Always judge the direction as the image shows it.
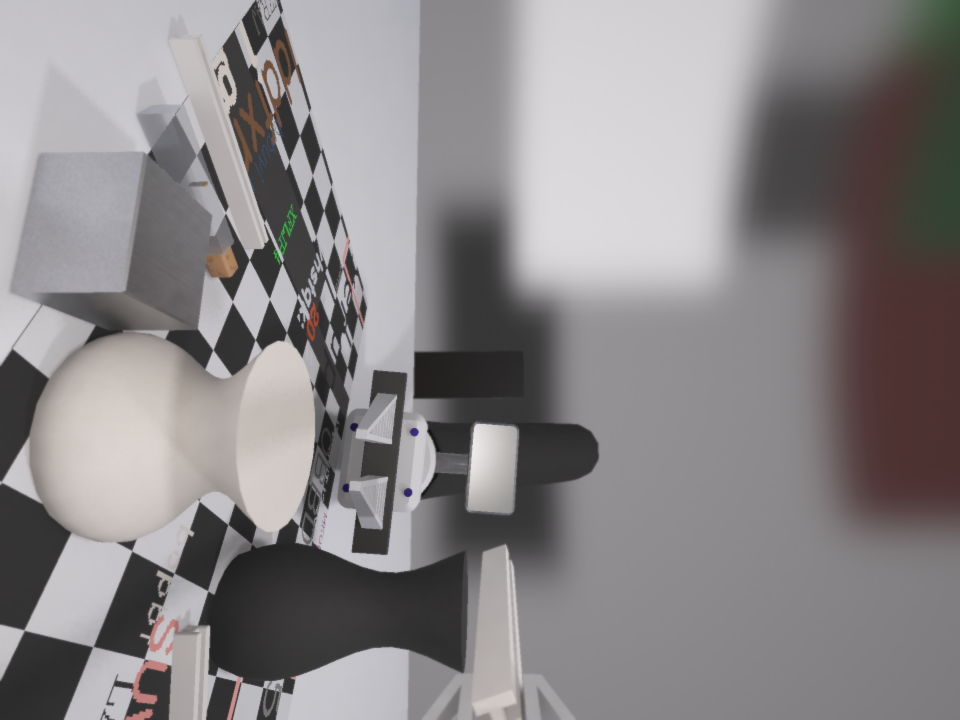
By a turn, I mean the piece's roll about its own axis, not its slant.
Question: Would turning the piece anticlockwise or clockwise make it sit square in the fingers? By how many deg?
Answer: 19° clockwise
